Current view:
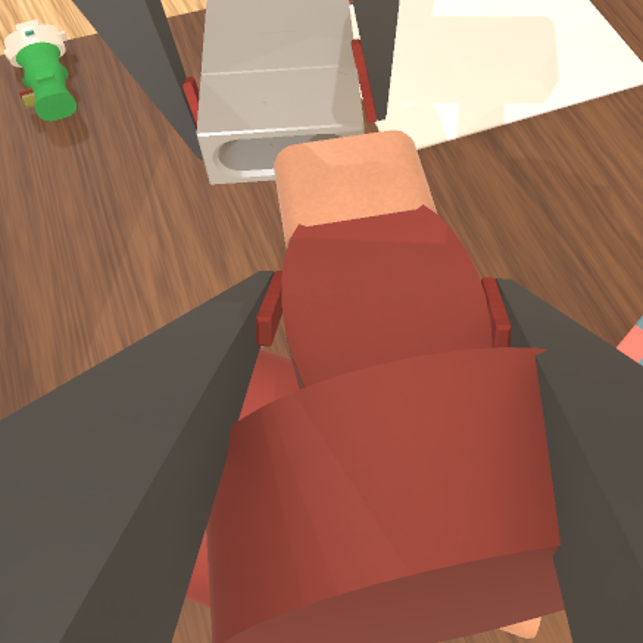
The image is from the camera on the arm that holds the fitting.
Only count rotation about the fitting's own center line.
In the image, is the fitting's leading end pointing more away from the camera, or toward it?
Away
